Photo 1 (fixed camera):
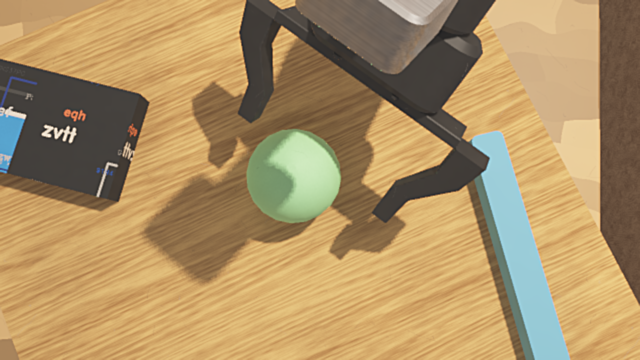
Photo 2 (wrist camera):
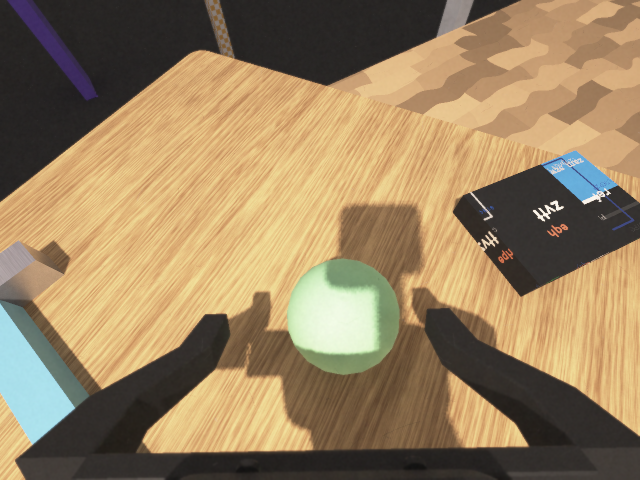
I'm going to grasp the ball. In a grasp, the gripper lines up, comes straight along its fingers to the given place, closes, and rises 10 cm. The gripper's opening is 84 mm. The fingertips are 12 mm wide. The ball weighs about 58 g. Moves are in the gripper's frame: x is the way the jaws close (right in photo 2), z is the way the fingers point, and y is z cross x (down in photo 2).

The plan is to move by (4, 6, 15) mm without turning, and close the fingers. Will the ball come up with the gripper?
Yes.
